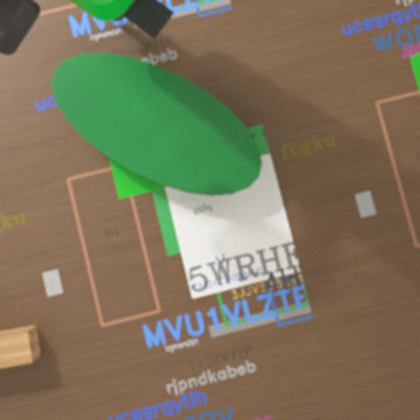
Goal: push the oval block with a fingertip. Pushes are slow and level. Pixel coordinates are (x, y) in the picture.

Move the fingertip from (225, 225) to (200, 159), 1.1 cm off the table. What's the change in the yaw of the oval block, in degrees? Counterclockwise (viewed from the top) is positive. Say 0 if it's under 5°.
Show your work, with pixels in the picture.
In the picture, it goes mostly up.
The center of mass is at (157, 125).
The push's line passes right of the center of mass.
Pushing up, right of the center of mass, turns it counterclockwise.
Answer: 13
